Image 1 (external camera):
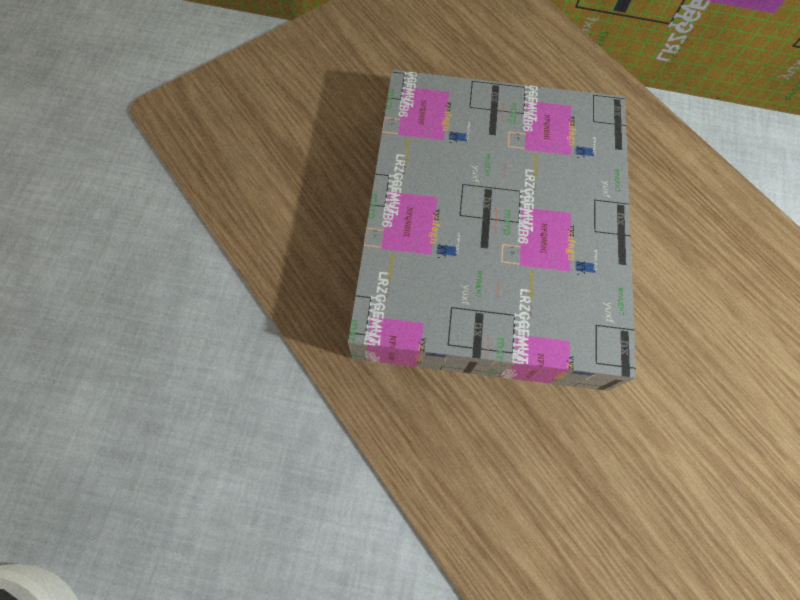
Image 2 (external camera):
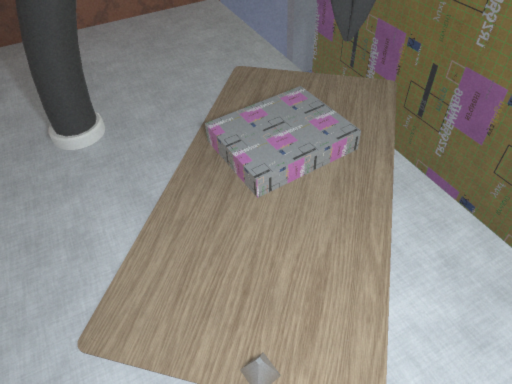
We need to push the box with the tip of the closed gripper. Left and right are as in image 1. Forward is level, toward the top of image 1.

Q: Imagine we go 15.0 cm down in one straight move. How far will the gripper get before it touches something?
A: About 13.8 cm
